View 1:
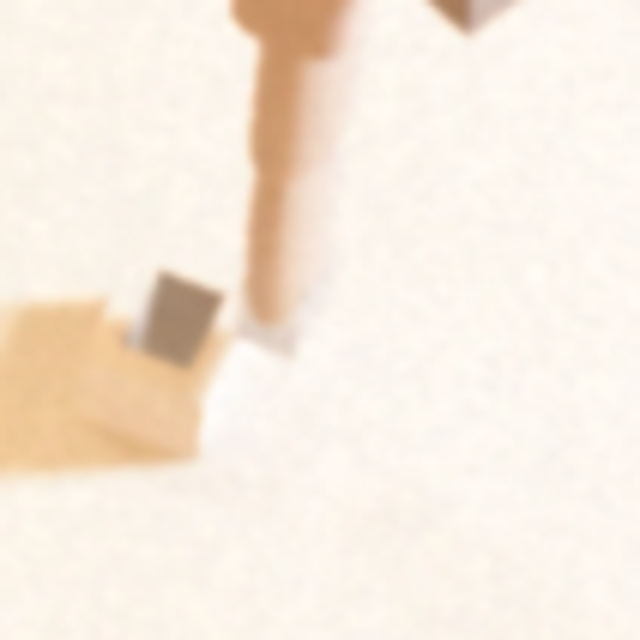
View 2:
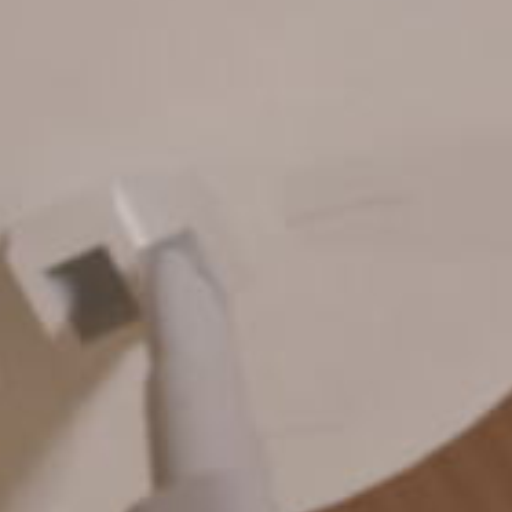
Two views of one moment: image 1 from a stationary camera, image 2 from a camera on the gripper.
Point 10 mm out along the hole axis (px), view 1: (180, 252)
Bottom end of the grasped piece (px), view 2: (181, 270)
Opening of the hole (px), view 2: (93, 294)
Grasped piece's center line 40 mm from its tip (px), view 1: (314, 33)
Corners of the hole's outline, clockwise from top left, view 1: (158, 267), (229, 294), (190, 372), (119, 345)
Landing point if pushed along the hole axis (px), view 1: (278, 351)
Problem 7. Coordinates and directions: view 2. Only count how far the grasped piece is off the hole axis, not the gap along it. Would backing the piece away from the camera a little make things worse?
No
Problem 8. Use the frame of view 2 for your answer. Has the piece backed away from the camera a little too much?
No
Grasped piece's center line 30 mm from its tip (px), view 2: (207, 439)
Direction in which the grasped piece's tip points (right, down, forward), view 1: [0.00, 0.45, 0.89]
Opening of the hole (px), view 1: (174, 319)
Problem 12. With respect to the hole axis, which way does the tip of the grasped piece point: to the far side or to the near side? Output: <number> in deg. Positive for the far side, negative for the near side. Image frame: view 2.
0
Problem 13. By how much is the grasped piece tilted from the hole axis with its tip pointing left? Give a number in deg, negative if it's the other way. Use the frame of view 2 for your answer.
0
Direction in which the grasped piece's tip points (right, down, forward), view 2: [-0.03, -0.31, 0.95]
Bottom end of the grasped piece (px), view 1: (281, 318)
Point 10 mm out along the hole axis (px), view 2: (95, 343)
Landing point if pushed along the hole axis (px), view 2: (178, 247)
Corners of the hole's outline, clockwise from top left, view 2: (42, 271), (104, 242), (144, 317), (82, 345)
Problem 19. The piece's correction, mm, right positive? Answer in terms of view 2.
-8.1 mm
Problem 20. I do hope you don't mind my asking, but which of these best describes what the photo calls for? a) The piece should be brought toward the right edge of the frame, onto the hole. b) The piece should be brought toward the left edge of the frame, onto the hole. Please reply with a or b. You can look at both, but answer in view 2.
b
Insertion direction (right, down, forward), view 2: [-0.03, -0.31, 0.95]
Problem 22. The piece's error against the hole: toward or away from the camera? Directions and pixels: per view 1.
Toward
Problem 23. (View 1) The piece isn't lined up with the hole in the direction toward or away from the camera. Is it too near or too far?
Too near
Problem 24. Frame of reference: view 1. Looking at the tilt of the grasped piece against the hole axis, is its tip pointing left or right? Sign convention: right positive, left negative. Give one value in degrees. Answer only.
0
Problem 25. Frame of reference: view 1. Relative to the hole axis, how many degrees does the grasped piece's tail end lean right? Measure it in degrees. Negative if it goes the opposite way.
0
